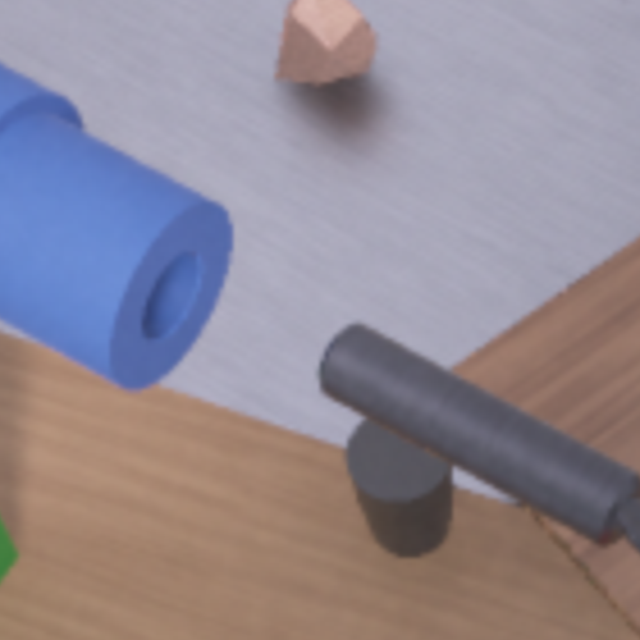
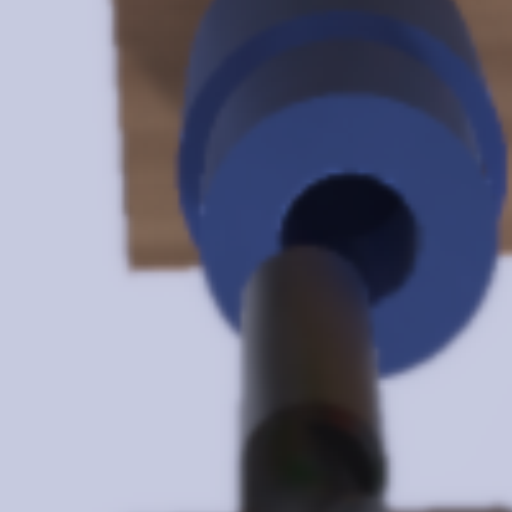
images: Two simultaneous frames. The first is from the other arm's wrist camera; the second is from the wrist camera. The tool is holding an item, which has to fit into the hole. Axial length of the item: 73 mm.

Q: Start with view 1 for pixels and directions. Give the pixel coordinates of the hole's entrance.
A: (172, 297)
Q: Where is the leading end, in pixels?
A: (336, 355)
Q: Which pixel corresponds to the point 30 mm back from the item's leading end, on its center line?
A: (603, 500)
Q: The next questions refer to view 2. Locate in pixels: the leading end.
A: (305, 304)
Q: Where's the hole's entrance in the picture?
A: (348, 240)
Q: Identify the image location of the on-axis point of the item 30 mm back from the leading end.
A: (312, 462)
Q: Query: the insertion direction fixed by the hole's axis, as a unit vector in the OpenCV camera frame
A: [0.05, -0.25, 0.97]
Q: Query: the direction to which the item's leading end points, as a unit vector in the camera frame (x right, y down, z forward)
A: [0.05, -0.25, 0.97]
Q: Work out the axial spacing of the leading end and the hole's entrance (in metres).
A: 0.017 m
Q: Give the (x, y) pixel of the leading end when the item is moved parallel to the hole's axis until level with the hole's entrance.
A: (302, 235)
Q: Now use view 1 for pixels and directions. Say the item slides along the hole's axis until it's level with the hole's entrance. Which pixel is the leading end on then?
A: (191, 276)
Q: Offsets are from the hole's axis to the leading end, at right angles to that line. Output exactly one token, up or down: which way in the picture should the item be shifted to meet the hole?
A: down
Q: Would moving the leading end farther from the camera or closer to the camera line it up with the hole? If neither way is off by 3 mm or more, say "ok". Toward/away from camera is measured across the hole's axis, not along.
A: ok
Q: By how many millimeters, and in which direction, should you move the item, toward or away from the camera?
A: 2 mm toward the camera
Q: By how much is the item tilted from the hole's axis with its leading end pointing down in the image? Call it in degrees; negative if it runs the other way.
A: 0
